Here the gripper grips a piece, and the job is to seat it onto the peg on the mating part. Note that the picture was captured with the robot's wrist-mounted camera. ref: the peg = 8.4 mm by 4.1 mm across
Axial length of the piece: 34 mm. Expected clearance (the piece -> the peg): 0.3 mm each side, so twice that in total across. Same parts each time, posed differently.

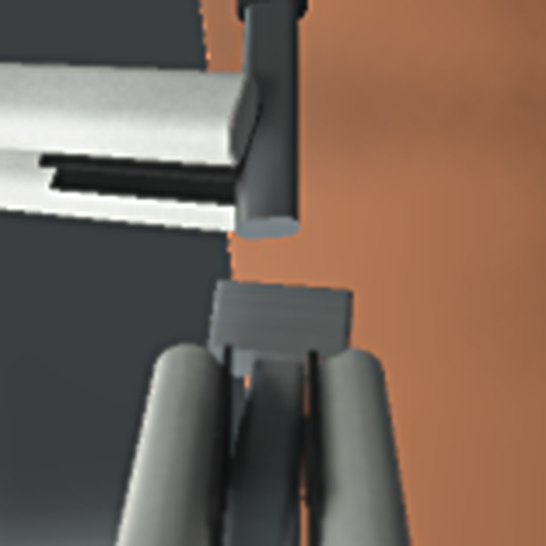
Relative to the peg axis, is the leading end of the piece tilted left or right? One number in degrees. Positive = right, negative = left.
5

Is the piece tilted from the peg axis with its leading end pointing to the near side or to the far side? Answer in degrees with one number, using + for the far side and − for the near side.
-15

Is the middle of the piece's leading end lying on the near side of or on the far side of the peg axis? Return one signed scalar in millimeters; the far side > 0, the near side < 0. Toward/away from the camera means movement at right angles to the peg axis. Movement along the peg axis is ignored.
1.0

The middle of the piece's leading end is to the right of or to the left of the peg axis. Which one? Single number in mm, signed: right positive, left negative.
2.7

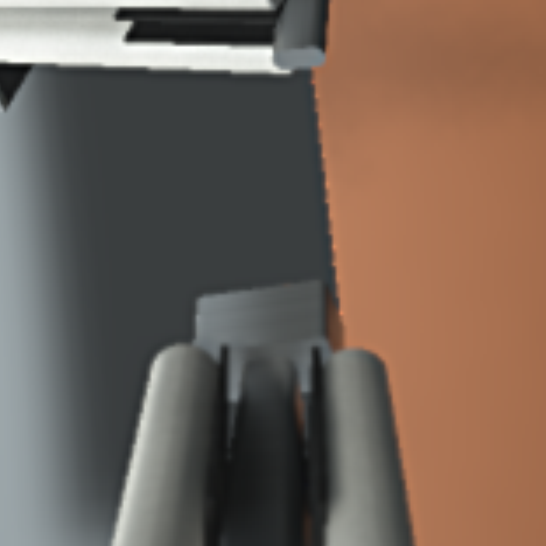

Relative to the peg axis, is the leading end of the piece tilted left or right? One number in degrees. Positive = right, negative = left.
-4

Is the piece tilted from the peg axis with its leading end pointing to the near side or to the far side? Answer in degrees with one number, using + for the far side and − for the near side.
1

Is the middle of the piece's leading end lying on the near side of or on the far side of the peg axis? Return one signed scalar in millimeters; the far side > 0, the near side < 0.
0.0

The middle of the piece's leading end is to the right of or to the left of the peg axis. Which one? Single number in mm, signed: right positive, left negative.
0.1

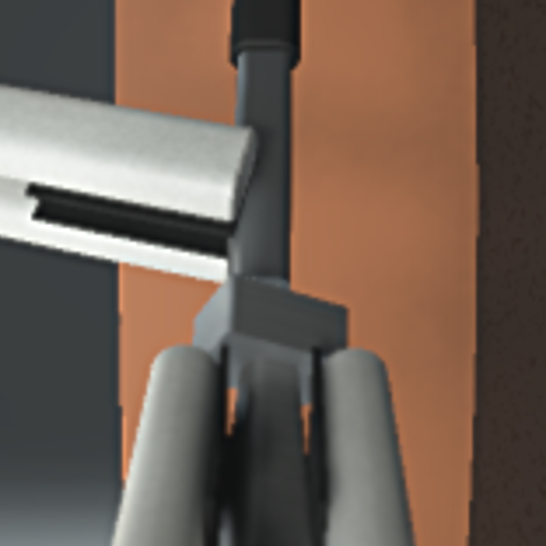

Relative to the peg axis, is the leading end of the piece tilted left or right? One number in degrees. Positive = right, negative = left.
0

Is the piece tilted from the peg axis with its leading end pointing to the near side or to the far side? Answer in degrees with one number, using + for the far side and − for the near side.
0

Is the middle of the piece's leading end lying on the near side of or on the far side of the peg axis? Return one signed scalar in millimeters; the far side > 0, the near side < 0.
-1.3

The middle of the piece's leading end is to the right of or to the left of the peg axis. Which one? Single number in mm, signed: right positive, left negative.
1.6

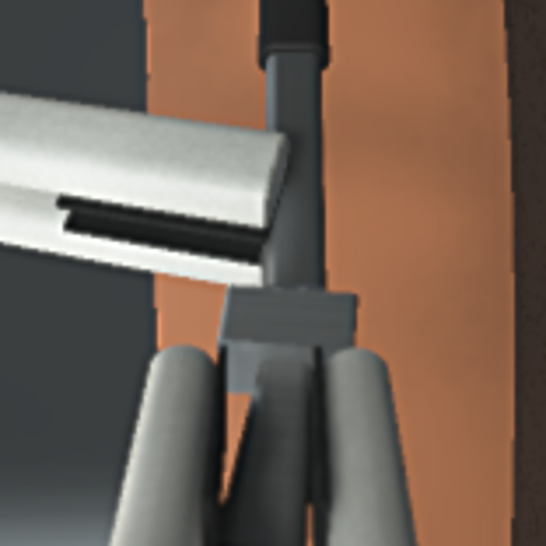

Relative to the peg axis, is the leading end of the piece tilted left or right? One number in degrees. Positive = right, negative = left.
5

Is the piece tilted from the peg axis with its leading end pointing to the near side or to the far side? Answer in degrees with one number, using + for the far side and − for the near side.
2

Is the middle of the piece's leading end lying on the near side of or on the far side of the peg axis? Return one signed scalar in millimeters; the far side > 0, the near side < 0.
0.1

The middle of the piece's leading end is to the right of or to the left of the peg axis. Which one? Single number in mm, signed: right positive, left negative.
-0.1

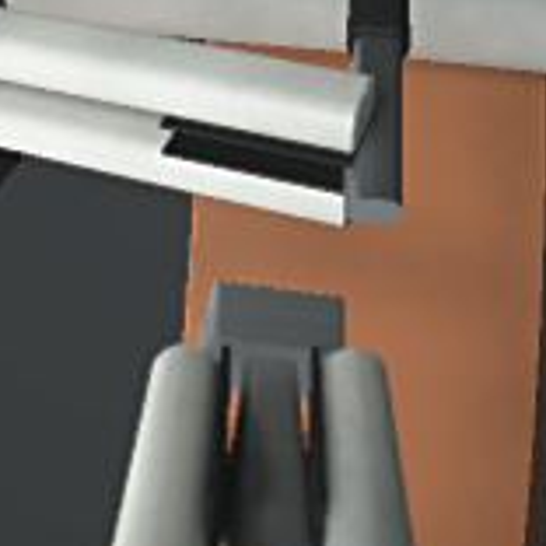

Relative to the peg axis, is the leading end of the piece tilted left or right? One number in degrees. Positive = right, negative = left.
-5

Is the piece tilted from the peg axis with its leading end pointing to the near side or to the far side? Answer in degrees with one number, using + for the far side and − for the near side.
-9

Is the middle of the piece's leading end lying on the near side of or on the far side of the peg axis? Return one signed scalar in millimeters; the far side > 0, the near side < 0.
0.3

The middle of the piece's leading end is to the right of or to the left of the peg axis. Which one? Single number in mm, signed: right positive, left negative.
-12.0

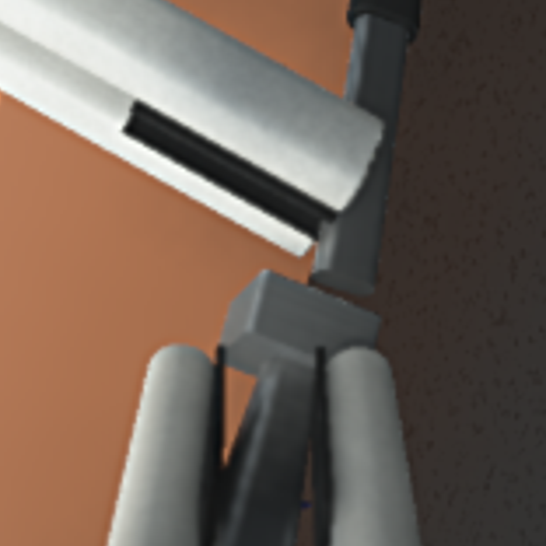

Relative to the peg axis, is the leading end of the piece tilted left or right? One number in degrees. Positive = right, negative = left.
3

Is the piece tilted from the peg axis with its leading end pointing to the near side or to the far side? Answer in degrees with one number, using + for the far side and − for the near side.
1

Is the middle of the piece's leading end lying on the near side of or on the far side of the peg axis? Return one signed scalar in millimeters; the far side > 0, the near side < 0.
-1.0

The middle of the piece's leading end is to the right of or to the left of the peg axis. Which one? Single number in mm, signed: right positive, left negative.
-4.1

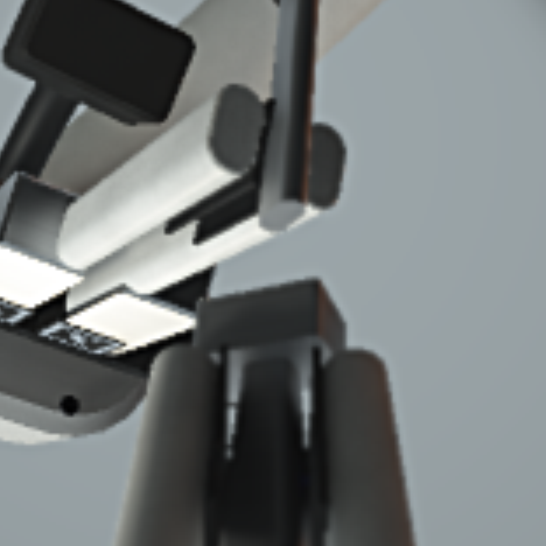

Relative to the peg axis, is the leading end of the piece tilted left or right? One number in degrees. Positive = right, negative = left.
-3

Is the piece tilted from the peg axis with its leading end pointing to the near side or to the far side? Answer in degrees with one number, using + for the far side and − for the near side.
5

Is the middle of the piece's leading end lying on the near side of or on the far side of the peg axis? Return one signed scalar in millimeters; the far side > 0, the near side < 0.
-0.1

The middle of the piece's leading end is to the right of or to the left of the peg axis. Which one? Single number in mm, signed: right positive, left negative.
-0.1

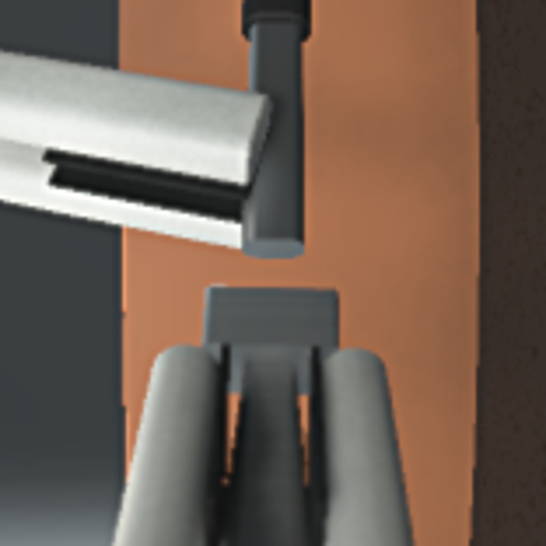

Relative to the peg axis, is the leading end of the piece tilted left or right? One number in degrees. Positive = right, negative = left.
0

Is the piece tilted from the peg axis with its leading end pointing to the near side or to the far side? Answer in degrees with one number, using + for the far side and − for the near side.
0

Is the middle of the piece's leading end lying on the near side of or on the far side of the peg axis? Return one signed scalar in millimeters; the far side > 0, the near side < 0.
0.0

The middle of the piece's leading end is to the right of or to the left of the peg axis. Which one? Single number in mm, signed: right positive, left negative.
0.0
